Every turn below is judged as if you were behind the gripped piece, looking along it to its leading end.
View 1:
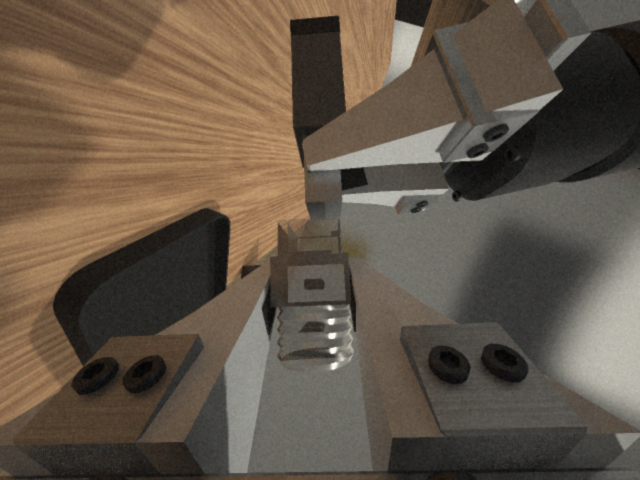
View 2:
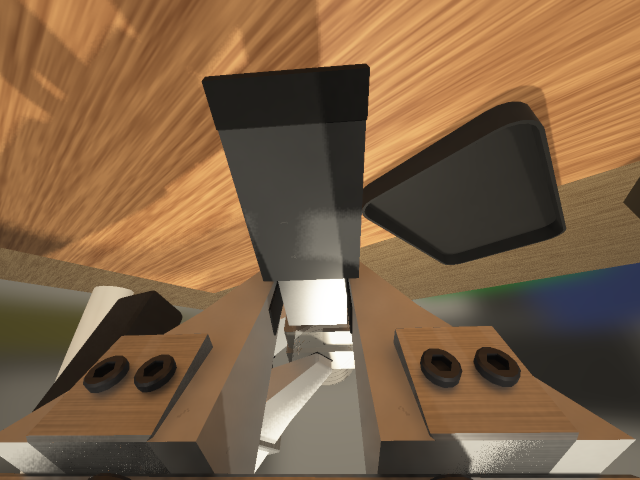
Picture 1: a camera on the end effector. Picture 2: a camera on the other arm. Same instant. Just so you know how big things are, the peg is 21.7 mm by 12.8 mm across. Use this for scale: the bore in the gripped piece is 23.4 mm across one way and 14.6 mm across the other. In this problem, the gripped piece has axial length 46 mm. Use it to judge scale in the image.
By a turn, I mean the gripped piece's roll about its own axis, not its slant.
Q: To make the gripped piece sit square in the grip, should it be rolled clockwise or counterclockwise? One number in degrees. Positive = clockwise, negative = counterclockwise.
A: 0
